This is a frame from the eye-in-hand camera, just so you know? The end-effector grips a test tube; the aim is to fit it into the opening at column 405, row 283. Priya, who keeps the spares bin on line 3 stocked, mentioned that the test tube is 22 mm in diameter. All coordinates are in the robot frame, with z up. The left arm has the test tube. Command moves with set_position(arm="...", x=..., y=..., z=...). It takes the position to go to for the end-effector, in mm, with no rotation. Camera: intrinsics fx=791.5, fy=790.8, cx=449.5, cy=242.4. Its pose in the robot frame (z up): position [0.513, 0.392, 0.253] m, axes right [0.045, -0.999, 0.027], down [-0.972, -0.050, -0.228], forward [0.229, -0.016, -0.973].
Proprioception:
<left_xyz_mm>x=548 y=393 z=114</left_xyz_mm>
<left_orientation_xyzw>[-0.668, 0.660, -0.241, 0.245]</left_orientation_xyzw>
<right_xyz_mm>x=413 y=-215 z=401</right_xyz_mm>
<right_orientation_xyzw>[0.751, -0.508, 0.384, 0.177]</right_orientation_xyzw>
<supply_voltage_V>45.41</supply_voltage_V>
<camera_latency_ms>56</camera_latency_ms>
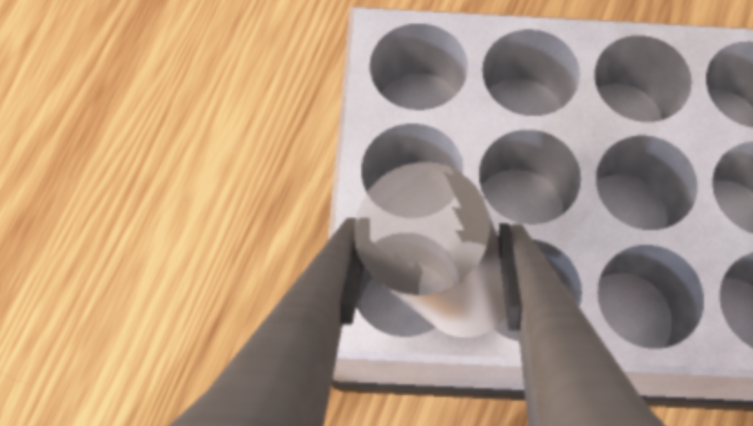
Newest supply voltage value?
45.41 V
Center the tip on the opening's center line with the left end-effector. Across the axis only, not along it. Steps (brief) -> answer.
Now at x=548 y=393 z=114
Move by x=2 y=14 z=0
x: 548 + 2 = 550
y: 393 + 14 = 407
z: 114 + 0 = 114
Answer: set_position(arm="left", x=550, y=407, z=114)
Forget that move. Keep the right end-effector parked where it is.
set_position(arm="right", x=413, y=-215, z=401)
